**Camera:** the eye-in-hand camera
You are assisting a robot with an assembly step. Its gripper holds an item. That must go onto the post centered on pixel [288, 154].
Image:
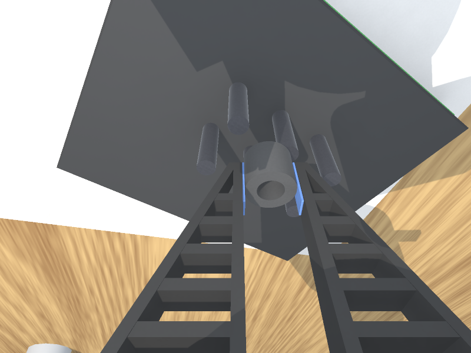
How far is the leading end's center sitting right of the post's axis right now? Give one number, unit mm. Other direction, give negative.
-7.9
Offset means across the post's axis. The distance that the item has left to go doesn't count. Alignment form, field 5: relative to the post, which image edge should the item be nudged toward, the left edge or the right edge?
Right edge
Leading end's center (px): (267, 159)
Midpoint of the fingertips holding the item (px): (267, 169)
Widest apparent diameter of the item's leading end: 47 px
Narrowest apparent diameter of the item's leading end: 35 px
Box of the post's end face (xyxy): [278, 146, 298, 162]
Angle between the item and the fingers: 4°
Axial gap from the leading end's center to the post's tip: 2.2 mm
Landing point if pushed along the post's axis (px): (266, 155)
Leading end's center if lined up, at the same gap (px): (289, 158)
